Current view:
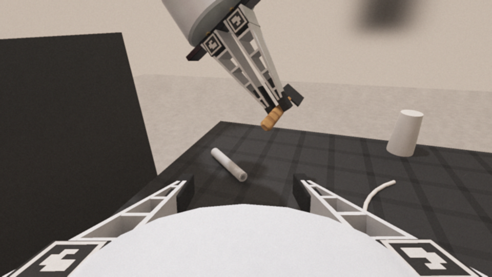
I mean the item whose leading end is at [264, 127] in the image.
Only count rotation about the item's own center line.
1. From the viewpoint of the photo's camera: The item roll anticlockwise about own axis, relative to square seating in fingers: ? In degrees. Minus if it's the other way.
15

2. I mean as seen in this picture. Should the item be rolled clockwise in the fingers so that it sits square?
yes

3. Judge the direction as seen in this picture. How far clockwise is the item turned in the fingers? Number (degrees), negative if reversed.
-15

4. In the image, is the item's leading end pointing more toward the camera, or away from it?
toward

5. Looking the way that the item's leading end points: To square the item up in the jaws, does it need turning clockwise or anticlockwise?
anticlockwise
